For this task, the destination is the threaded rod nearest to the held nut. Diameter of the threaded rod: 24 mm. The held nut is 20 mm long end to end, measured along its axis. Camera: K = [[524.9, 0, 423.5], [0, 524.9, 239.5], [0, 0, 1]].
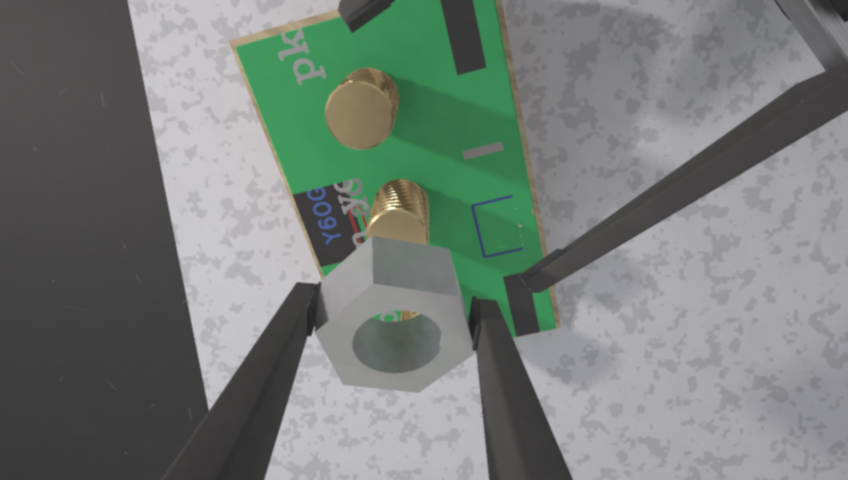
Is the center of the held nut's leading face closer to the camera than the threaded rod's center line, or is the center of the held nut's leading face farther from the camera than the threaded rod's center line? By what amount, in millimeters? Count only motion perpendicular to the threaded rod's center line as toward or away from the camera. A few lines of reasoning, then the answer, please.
Leading end at x=394, y=292, threaded rod at x=397, y=238
Gap along the axis ≈ 41.9 mm
Pushed straight on, it lands at x=400, y=235
Its miss has a component of 3.8 px closer to the camera
Scale that way ≈ 2.45 px/mm
Offset = 3.8 / 2.45 = 1.6 mm
Final answer: Closer, 1.6 mm

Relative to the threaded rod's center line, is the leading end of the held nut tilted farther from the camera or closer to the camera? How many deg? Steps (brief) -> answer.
If it were straight, the held nut would be seen about 31° from end-on
It's seen about 42° from end-on
Its back end leans 42 - 31 = 11° farther from the camera, so its leading end points closer to the camera
Final answer: Closer, 11°

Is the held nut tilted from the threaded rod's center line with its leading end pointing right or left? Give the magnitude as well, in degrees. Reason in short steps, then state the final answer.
Leading end at x=394, y=292
20 mm back along its center line: x=397, y=342
If it were straight, that would be at x=390, y=331
The difference has a component of 8.8 px right
At about 3.76 px/mm, that's 8.8 / 3.76 = 2.3 mm
Its back end leans asin(2.3 / 20) = 7° that way, so its leading end points left
Final answer: Left, 7°
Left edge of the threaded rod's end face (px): x=367, y=235
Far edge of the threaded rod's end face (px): x=394, y=264
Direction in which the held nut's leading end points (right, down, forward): [-0.09, -0.59, 0.80]
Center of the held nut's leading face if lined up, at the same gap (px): x=390, y=296
